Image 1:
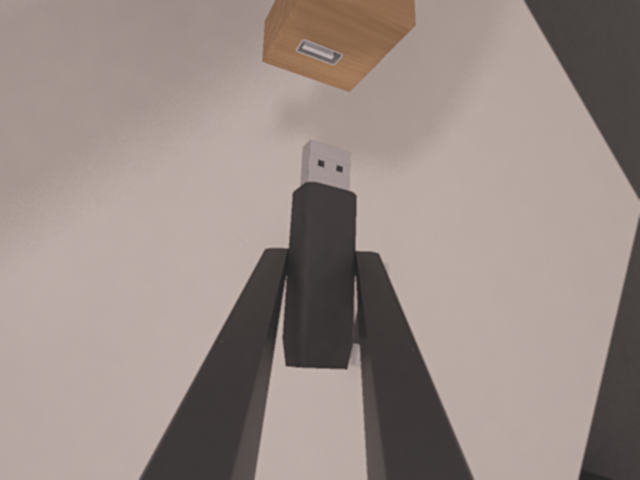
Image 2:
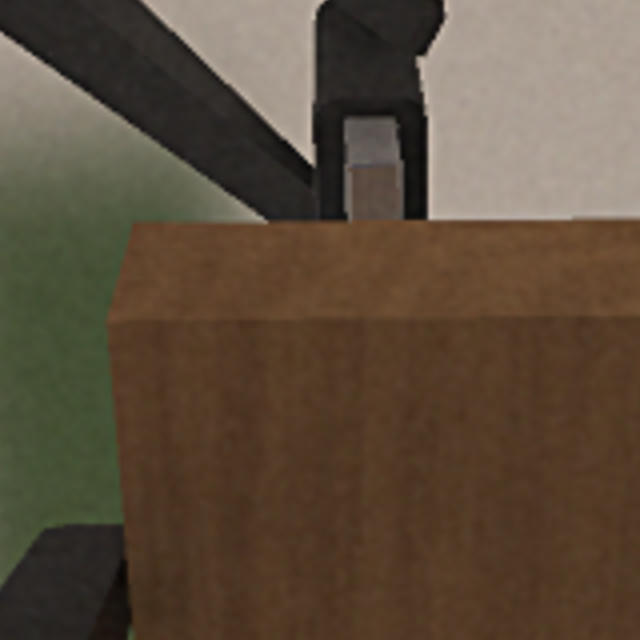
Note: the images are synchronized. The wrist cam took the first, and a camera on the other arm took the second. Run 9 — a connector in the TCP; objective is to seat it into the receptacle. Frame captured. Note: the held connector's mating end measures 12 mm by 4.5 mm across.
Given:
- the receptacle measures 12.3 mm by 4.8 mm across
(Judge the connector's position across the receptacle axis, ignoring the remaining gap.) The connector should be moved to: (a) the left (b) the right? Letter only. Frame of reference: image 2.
b
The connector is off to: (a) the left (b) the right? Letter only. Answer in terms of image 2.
a
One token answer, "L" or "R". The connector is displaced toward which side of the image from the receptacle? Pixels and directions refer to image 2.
L
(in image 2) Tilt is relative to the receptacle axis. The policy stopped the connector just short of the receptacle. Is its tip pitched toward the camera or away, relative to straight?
Its tip is pitched away from the camera.
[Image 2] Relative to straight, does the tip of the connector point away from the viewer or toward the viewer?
away
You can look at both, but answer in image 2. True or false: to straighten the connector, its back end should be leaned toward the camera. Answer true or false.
false
